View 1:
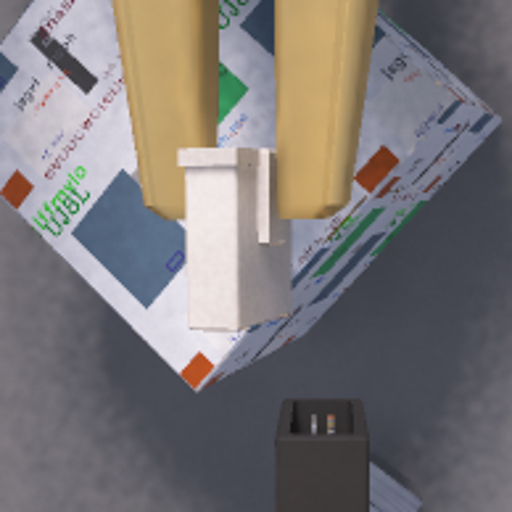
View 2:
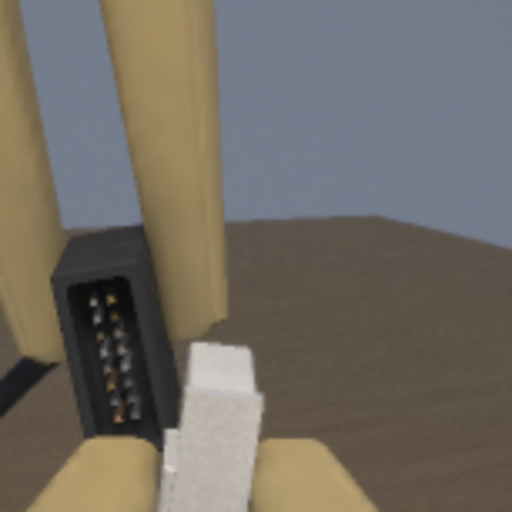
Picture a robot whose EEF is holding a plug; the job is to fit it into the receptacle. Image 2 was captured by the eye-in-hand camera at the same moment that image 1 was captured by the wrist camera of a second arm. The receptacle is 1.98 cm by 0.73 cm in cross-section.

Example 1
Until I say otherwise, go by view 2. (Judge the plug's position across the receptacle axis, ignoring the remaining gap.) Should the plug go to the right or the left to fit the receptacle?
It should go to the left.

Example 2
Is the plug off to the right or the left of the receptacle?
It's off to the right.

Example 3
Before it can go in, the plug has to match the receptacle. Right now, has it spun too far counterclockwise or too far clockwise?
clockwise

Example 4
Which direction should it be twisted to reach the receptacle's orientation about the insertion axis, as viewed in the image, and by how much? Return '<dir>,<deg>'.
counterclockwise,17.7

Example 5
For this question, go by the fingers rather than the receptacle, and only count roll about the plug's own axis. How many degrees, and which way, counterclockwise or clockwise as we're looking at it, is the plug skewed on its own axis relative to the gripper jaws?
6.9 degrees clockwise

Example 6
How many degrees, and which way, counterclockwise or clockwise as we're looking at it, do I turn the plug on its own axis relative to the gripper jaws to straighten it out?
6.9 degrees counterclockwise

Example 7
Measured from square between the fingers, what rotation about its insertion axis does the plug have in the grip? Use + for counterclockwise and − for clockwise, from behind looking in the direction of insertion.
-6.9°

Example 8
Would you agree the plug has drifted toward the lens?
No
